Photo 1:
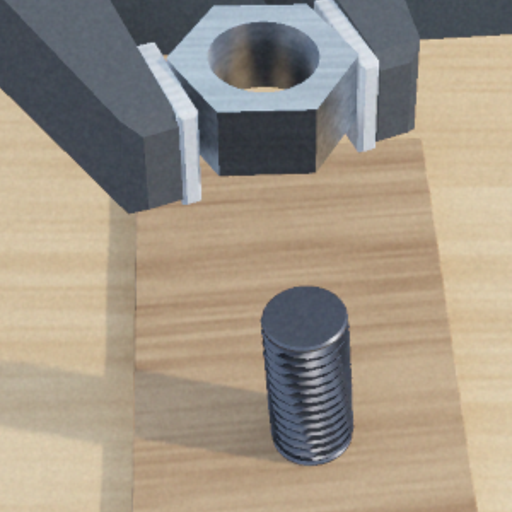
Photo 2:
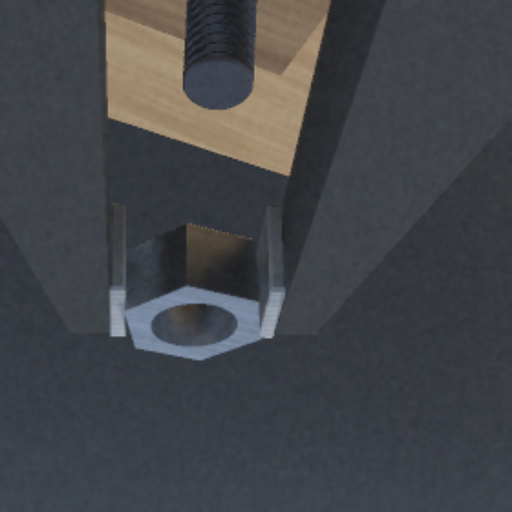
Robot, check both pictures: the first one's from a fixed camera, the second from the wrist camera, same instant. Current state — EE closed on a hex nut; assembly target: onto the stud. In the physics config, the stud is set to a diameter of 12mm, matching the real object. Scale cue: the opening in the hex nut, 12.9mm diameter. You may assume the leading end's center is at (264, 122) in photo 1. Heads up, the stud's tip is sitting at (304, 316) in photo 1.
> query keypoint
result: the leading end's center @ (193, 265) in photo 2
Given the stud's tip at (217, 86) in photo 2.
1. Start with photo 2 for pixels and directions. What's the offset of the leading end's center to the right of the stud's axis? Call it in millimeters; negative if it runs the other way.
-3
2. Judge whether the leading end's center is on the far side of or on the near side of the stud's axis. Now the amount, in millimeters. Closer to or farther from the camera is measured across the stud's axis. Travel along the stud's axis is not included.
2 mm to the near side
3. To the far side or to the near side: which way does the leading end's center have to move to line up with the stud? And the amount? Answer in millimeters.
2 mm to the far side
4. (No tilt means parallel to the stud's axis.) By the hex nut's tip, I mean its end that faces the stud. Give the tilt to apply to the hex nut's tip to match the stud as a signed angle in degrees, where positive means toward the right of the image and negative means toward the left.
+3°
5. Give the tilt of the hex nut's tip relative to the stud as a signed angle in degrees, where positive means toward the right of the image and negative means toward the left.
-3°
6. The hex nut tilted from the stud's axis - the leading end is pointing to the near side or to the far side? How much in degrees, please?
0 deg
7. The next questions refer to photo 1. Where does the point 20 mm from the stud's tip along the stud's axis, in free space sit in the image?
(297, 211)
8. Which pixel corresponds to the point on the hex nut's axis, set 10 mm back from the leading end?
(263, 57)
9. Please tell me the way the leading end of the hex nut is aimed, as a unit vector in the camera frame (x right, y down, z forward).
[-0.09, 0.73, 0.68]
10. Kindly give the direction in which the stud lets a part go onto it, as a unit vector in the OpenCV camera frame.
[-0.04, 0.71, 0.70]
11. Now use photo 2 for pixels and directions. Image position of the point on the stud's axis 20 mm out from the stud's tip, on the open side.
(213, 191)
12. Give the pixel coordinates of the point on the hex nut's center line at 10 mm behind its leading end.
(194, 324)
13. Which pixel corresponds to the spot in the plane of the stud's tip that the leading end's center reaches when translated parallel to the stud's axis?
(202, 76)
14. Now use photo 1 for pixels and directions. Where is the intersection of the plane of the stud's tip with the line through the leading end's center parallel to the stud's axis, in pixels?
(280, 312)
